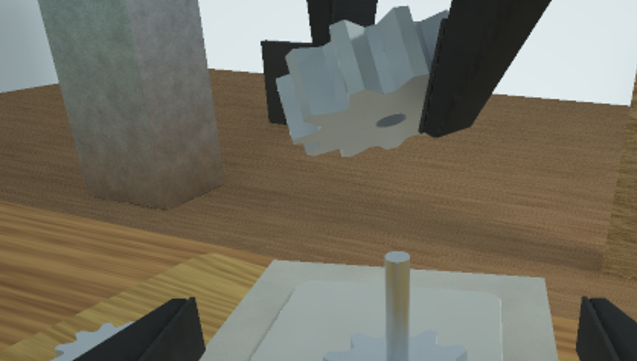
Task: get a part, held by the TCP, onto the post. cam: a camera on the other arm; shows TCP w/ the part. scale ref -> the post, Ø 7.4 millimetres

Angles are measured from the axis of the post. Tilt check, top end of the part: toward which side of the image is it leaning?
Left

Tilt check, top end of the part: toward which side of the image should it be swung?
Right

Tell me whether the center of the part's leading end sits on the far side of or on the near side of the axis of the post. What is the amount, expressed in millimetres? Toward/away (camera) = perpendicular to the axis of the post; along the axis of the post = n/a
1.3 mm to the far side

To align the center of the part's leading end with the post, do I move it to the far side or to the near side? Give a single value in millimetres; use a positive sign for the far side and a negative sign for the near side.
-1.3

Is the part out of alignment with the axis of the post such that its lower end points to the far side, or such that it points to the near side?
near side

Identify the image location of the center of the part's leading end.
(391, 120)

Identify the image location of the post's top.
(397, 256)

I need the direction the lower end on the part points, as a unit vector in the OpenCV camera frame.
[0.28, 0.96, -0.07]

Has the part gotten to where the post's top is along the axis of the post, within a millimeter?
no

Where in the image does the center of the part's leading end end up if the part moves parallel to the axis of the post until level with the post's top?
(392, 254)
